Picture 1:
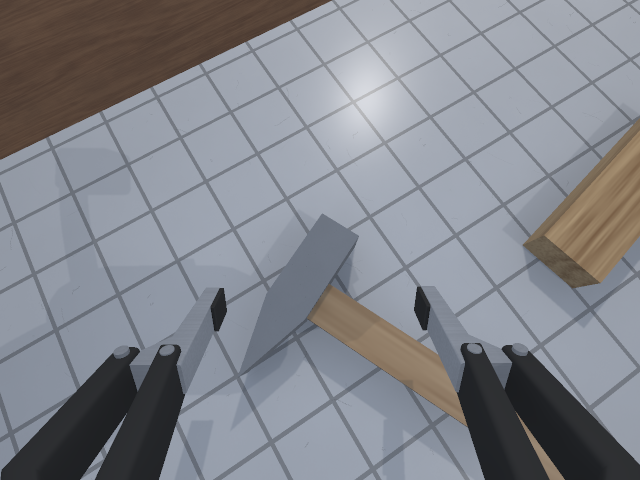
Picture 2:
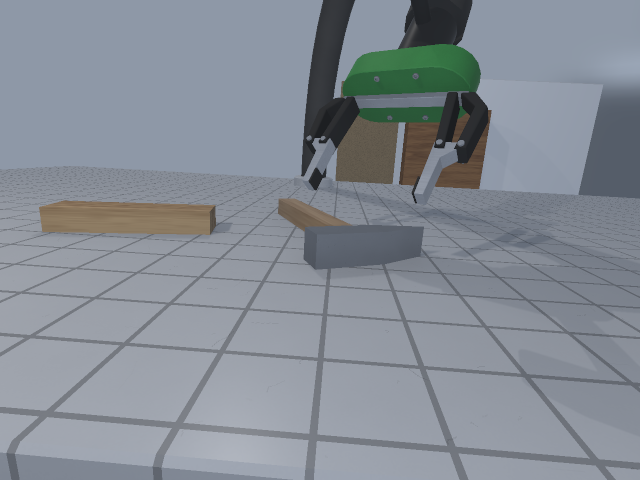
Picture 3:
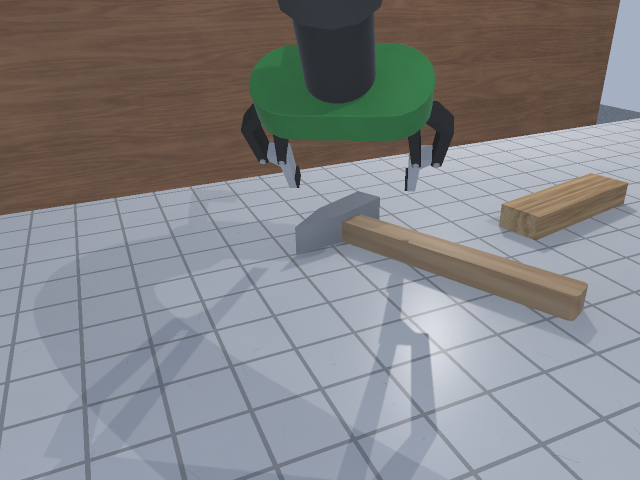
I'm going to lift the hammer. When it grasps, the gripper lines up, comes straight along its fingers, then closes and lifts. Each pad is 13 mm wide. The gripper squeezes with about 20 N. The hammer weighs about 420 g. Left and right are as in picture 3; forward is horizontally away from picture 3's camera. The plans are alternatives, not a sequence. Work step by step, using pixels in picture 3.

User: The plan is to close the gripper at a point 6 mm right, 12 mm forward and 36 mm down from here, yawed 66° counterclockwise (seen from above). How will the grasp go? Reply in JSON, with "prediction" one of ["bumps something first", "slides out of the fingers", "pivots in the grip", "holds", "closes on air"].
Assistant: Open fingertips: (332, 235) and (380, 201)
Their height above the table: 15 mm
Way in: clear.
The fingers overlap it by 11 mm from their tips.
Width at the pads: 59 mm
Once gripped, the pads press on it about 10° from head-on.
Weight: about 420 g
Center of mass: (352, 223)
The pads can hold that.
Answer: {"prediction": "holds"}

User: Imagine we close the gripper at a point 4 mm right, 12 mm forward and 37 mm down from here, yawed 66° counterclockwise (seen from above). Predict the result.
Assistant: Open fingertips: (330, 236) and (378, 202)
Their height above the table: 14 mm
Way in: clear.
The fingers overlap it by 13 mm from their tips.
Width at the pads: 62 mm
Once gripped, the pads press on it about 15° from head-on.
Weight: about 420 g
Center of mass: (352, 223)
The pads can hold that.
Answer: It's held firmly, and lifts cleanly.

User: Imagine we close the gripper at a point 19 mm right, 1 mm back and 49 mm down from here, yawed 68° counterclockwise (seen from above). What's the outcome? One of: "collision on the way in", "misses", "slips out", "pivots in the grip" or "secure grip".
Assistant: Open fingertips: (349, 256) and (393, 218)
Their height above the table: 2 mm
Way in: a finger hits the table at (402, 219).
Answer: collision on the way in
